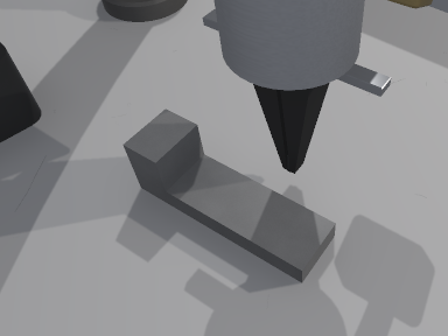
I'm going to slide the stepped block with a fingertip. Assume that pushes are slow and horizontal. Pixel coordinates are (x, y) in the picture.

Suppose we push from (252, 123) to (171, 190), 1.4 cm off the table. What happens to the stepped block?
It slides, and turns counterclockwise by about 35° (seen from above).
